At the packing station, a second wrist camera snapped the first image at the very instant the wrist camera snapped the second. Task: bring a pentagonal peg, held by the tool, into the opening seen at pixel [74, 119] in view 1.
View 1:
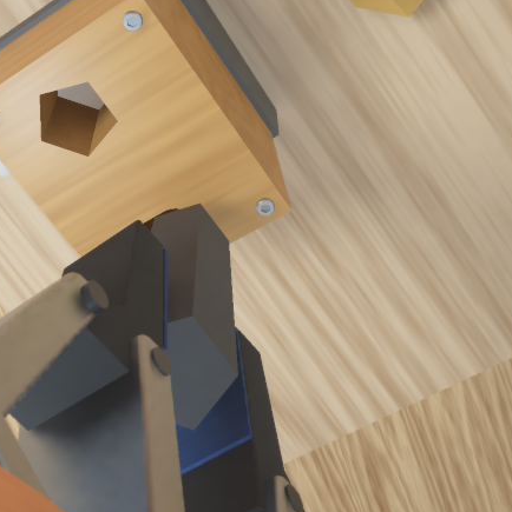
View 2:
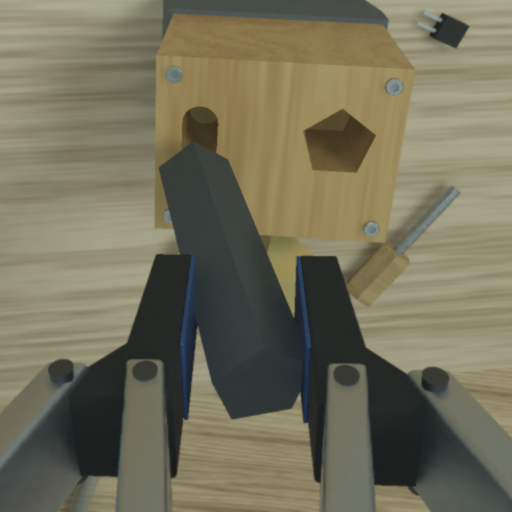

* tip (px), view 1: (188, 240)
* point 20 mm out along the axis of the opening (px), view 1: (65, 151)
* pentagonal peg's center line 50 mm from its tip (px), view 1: (180, 309)
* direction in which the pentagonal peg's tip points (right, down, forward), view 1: [0.13, -0.16, 0.98]
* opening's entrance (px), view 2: (338, 143)
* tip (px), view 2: (193, 172)
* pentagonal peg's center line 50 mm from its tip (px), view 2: (230, 286)
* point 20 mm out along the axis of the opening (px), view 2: (346, 173)
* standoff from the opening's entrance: 10 mm
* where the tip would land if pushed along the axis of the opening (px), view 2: (196, 158)
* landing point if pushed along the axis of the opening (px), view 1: (187, 221)
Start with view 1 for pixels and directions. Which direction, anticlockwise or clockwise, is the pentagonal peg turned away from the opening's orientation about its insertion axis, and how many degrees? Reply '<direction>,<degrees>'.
anticlockwise,4
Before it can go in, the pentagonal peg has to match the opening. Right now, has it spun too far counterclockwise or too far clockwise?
counterclockwise
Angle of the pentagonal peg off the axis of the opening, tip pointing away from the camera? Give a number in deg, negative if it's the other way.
15
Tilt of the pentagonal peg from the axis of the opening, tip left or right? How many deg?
right, 5°
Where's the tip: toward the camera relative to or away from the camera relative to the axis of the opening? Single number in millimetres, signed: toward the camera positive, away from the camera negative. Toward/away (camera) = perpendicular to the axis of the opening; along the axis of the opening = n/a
-28
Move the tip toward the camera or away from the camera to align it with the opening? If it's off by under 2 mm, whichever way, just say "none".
toward
